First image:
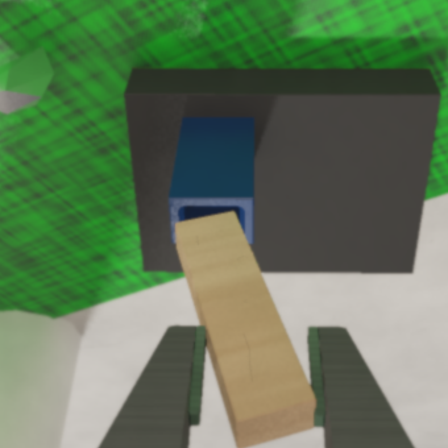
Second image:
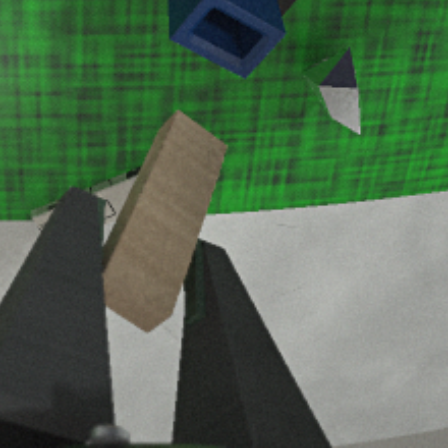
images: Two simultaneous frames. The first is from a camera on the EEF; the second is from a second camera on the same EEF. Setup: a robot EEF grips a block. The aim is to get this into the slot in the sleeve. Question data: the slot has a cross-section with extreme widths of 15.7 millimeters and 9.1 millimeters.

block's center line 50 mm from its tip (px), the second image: (131, 290)
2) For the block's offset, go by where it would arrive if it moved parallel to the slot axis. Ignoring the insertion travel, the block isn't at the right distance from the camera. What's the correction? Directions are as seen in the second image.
Bring it closer to the camera.
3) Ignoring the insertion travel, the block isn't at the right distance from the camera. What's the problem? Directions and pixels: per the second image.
It's too far from the camera.
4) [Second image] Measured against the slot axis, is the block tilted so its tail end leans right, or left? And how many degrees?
left, 14°
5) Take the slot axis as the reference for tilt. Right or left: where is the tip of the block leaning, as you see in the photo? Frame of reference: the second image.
right
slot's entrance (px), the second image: (228, 37)
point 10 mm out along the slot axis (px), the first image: (209, 247)
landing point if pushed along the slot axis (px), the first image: (210, 175)
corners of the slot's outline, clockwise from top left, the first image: (182, 209), (239, 209), (240, 234), (184, 234)
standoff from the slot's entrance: 20.8 mm
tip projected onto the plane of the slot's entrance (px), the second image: (189, 81)
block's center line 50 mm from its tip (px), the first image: (271, 409)
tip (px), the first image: (205, 229)
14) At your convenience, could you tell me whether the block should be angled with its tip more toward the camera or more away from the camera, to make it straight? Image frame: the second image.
Toward
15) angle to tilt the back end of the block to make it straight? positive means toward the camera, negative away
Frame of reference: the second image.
-10°
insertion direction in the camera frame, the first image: [0.02, -0.49, 0.87]
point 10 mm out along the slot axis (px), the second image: (232, 63)
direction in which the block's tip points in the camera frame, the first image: [-0.29, -0.45, 0.85]
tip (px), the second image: (193, 137)
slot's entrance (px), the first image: (211, 222)
